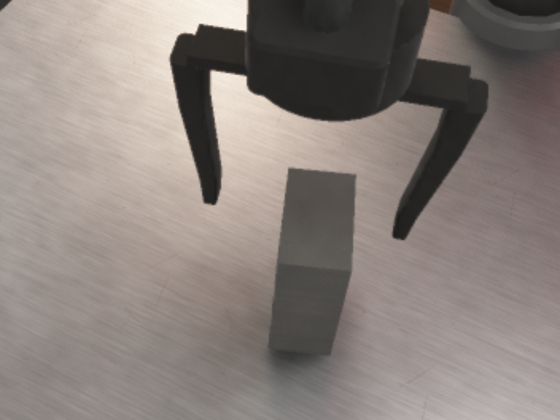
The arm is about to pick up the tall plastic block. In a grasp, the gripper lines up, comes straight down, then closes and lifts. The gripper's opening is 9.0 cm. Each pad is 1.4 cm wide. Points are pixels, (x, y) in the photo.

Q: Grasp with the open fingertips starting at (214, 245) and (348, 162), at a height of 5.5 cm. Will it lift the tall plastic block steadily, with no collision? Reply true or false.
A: false
